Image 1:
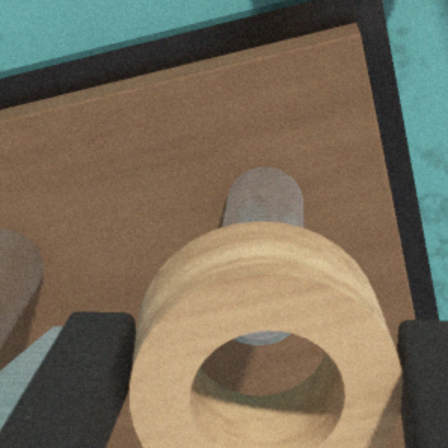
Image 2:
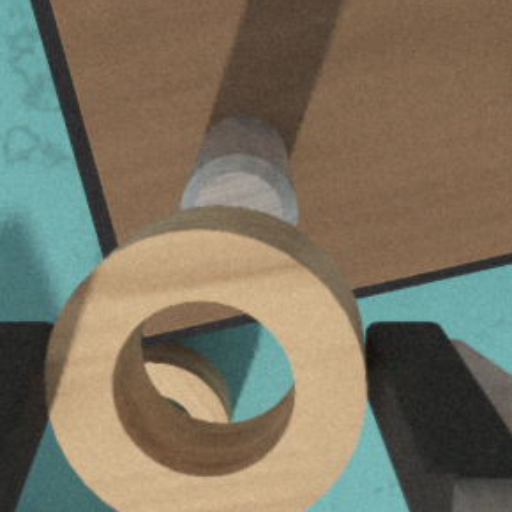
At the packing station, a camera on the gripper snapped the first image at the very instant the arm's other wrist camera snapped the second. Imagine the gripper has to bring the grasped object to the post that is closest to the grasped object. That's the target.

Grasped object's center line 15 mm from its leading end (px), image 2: [203, 388]
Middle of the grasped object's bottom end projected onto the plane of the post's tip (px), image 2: [227, 281]
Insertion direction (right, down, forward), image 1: [-0.02, -0.49, 0.87]
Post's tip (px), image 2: [238, 216]
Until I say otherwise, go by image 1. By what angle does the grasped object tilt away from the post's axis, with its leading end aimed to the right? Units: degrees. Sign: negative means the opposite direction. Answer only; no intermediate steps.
-5
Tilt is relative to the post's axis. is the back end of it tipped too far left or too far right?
right
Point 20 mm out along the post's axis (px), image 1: [253, 364]
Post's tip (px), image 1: [257, 306]
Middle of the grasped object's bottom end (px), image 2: [221, 346]
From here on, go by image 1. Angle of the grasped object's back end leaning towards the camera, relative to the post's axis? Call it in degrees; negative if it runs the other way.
-1
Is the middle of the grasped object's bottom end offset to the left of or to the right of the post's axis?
Right
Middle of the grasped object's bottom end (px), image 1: [260, 336]
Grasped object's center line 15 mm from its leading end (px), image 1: [267, 397]
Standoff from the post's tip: 29.0 mm
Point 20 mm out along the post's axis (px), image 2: [235, 249]
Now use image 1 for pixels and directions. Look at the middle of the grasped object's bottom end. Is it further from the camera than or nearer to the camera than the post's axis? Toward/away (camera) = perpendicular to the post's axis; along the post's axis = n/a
Nearer
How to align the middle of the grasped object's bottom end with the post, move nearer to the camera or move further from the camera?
Further
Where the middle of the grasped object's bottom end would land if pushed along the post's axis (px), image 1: [265, 254]
